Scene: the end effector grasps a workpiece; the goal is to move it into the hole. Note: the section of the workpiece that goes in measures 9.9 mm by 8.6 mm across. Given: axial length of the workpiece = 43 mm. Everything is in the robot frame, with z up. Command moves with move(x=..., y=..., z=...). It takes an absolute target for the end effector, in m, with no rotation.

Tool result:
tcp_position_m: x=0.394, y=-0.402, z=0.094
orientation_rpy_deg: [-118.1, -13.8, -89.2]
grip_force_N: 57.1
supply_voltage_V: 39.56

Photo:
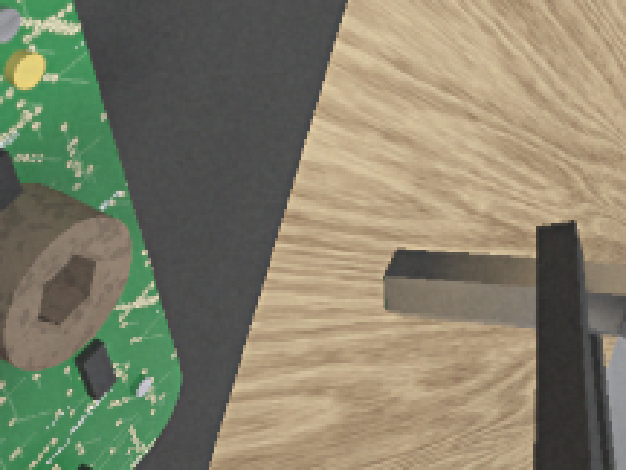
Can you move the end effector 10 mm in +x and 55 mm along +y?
move(x=0.404, y=-0.347, z=0.094)
